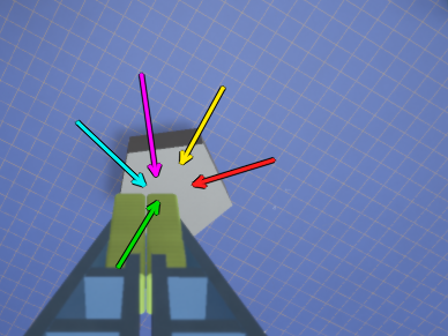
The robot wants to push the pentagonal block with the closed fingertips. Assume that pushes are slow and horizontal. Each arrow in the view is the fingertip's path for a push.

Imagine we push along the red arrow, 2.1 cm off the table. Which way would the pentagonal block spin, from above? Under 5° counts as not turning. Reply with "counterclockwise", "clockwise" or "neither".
neither
